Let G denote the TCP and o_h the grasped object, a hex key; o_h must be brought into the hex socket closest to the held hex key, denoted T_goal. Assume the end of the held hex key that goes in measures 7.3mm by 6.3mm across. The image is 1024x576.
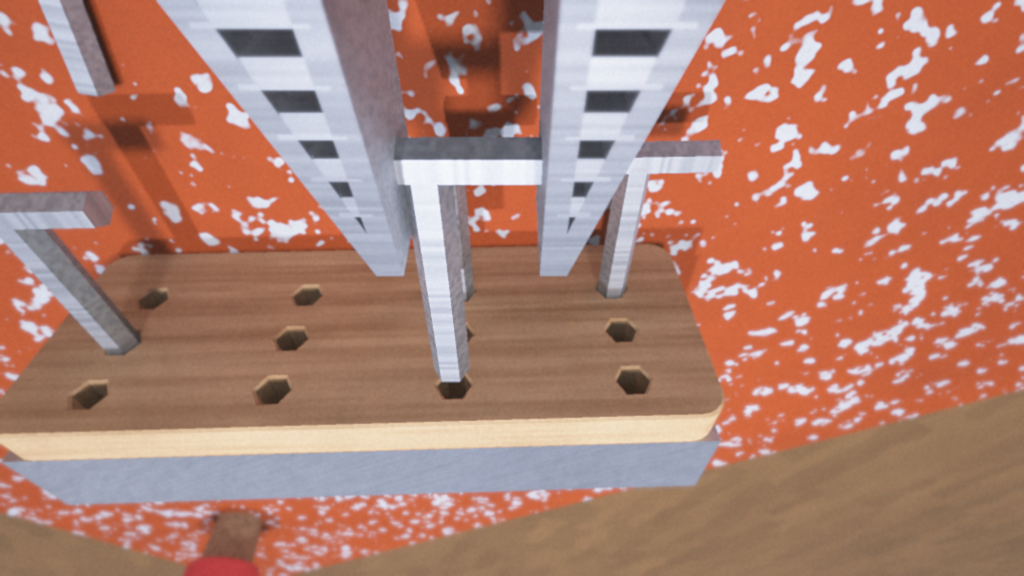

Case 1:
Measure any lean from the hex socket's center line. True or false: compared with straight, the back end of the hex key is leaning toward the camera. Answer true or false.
false
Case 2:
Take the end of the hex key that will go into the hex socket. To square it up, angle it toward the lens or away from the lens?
Away from the lens
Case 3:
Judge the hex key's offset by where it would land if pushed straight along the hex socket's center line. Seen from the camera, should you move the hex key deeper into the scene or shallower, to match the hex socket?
Deeper
